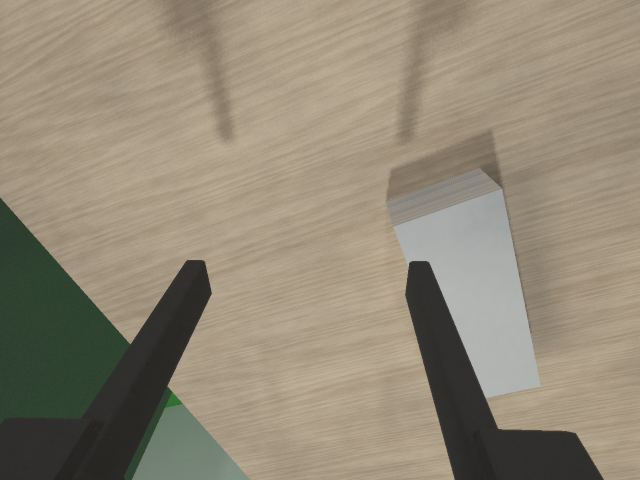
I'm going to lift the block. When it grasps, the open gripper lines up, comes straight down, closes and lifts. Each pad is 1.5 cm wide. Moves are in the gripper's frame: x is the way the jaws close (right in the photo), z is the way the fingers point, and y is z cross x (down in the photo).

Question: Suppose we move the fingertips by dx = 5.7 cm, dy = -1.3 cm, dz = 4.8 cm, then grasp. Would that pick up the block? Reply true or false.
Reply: false
